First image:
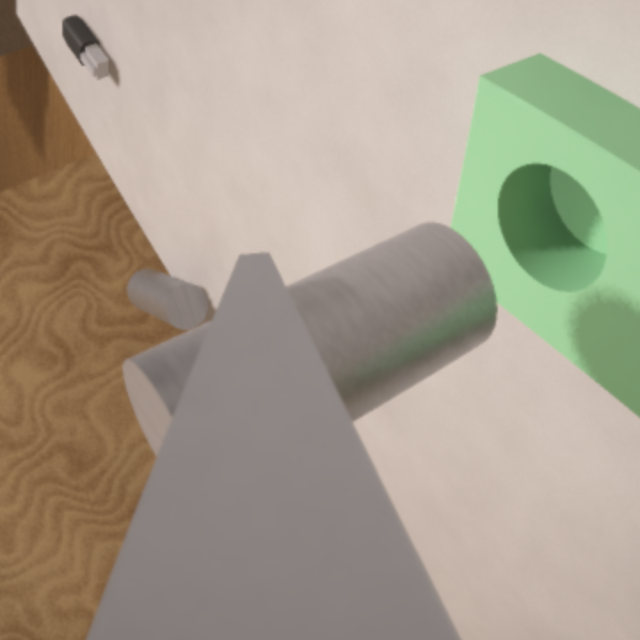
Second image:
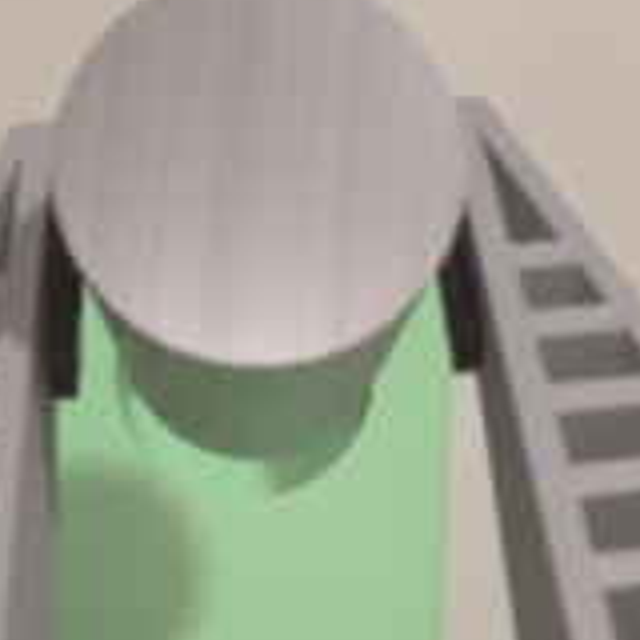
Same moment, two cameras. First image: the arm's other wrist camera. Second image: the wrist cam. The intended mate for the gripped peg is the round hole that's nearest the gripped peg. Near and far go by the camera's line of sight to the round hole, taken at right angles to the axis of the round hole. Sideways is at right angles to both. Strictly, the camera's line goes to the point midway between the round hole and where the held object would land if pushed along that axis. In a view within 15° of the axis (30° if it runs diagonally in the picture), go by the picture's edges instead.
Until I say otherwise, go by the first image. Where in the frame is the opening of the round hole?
(549, 229)
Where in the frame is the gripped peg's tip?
(447, 285)
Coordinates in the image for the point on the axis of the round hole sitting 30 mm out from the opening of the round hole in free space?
(451, 292)
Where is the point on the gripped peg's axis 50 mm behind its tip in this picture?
(202, 414)
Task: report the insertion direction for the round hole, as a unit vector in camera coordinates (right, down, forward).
[0.78, -0.40, 0.47]
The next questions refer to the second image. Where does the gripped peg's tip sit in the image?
(252, 328)
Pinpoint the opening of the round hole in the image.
(243, 370)
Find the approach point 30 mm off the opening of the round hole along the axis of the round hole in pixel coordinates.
(237, 335)
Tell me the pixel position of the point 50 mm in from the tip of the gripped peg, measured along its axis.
(257, 189)
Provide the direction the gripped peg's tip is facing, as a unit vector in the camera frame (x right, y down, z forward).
[-0.06, 0.38, 0.92]
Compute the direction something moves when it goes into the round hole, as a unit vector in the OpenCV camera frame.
[-0.04, 0.34, 0.94]
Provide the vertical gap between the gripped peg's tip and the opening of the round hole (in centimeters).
3.06 cm
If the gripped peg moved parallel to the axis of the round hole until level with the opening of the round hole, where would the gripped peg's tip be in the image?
(256, 365)
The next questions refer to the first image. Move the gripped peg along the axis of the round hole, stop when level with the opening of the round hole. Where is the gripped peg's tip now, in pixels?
(549, 222)
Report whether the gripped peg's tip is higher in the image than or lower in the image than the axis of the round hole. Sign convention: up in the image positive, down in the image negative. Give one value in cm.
0.13
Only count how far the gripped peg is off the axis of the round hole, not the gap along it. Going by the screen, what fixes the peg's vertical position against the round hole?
Bring it lower
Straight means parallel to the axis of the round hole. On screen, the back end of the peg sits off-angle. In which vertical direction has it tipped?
Up
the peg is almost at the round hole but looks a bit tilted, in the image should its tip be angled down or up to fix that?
its tip should be angled up.
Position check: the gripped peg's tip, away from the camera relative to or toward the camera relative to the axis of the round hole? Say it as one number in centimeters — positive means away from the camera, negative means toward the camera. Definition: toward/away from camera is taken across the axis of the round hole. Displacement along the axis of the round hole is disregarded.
-0.08
